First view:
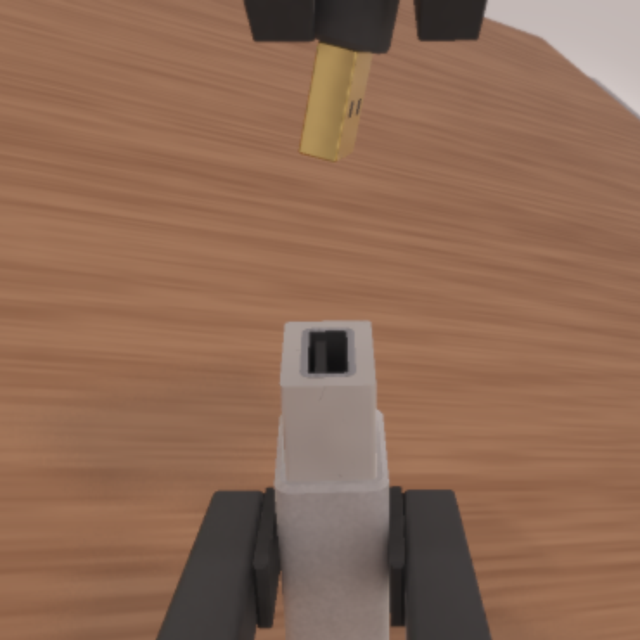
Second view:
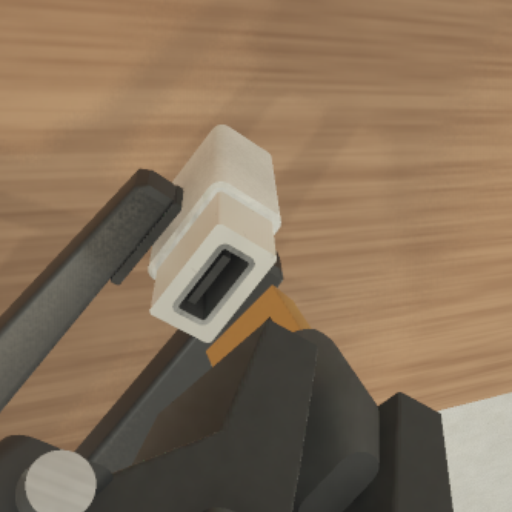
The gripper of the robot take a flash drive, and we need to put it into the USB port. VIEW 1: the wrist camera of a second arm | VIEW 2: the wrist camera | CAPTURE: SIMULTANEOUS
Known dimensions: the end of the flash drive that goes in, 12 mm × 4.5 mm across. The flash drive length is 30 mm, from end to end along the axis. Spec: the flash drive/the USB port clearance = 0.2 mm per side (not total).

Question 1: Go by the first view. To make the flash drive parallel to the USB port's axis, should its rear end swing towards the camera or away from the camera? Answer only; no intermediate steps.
Towards
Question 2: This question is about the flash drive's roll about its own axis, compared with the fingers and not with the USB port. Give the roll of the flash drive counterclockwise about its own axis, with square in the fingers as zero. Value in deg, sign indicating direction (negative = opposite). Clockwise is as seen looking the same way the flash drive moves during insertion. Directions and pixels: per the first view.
-11
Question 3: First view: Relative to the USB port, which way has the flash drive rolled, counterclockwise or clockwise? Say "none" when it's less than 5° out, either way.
Clockwise
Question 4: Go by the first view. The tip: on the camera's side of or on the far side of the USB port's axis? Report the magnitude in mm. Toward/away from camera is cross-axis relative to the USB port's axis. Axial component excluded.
Far side, 7.8 mm
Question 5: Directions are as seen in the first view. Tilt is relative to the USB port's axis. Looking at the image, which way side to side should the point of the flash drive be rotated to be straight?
Right
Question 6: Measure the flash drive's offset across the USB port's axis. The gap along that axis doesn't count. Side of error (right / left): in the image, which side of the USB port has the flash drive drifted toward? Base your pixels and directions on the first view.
Right
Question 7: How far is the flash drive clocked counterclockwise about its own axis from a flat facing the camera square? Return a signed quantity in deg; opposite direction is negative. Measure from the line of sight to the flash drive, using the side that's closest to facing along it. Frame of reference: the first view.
-9
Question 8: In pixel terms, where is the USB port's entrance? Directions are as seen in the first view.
[327, 351]
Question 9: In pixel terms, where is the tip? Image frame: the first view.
[326, 153]
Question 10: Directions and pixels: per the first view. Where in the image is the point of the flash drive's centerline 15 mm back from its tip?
[352, 16]
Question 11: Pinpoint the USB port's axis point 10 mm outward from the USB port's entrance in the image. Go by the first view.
[325, 274]
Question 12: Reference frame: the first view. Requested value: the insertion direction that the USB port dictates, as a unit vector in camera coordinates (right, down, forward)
[0.00, 0.83, 0.56]
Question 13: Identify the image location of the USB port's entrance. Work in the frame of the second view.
[213, 285]
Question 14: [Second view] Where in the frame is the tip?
[249, 325]
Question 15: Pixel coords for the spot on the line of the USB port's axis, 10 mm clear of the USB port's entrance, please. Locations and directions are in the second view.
[212, 319]
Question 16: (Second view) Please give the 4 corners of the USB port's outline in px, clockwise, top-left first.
[223, 247], [250, 263], [204, 321], [177, 307]
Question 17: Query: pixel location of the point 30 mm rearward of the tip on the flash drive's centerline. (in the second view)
[337, 486]
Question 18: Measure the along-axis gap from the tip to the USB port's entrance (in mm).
21.8 mm
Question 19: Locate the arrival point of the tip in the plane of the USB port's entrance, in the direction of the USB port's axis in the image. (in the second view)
[246, 249]
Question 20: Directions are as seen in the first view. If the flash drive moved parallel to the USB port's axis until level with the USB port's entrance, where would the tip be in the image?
[332, 325]
